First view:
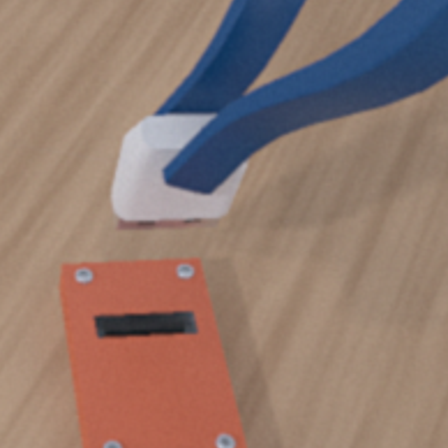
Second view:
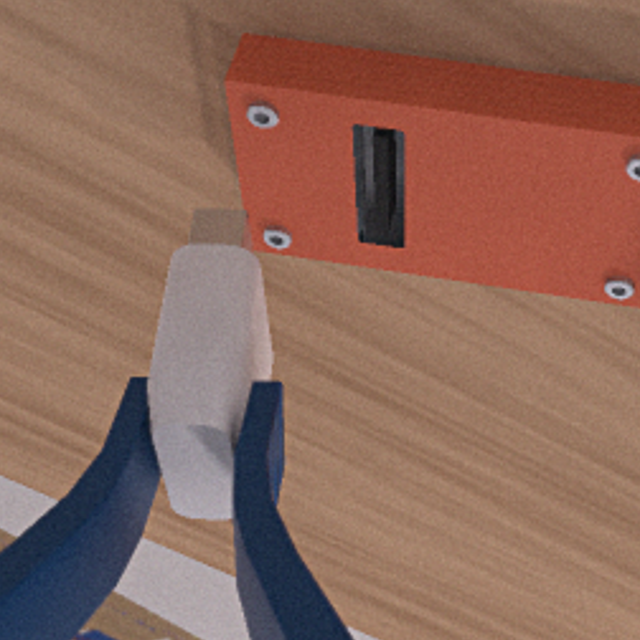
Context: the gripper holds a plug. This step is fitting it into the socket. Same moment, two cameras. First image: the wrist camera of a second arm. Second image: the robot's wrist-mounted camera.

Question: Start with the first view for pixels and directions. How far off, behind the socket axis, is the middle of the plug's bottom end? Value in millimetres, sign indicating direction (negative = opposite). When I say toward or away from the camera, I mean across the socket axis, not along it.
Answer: 17.6

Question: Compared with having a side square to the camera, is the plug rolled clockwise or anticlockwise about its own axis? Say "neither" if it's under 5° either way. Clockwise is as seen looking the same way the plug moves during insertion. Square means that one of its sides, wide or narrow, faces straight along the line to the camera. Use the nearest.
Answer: Anticlockwise

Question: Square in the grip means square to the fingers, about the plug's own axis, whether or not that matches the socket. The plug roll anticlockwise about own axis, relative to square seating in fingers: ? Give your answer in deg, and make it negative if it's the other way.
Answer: 0

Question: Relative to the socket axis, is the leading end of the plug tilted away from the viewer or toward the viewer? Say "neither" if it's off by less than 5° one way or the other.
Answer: Away

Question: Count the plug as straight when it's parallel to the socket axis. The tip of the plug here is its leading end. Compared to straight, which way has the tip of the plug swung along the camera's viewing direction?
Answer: Away from the camera

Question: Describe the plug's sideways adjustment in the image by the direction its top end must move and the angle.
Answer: Left, 3°

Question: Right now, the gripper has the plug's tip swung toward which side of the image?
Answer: Left
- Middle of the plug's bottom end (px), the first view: (164, 217)
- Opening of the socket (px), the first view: (145, 324)
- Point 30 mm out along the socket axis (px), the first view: (163, 248)
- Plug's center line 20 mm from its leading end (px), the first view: (180, 168)
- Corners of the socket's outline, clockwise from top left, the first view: (93, 315), (193, 310), (198, 333), (97, 338)
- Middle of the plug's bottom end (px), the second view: (230, 269)
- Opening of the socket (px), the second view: (380, 189)
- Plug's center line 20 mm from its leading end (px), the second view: (213, 385)
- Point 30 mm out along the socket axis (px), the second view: (337, 344)
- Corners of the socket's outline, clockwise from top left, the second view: (352, 123), (404, 130), (405, 249), (357, 242)
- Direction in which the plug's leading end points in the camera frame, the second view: [0.03, -0.78, 0.63]
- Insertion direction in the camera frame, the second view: [0.18, -0.77, 0.61]
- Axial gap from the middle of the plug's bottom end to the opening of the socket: 23.0 mm
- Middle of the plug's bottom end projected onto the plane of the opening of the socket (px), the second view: (270, 154)
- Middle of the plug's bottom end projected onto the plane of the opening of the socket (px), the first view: (151, 275)
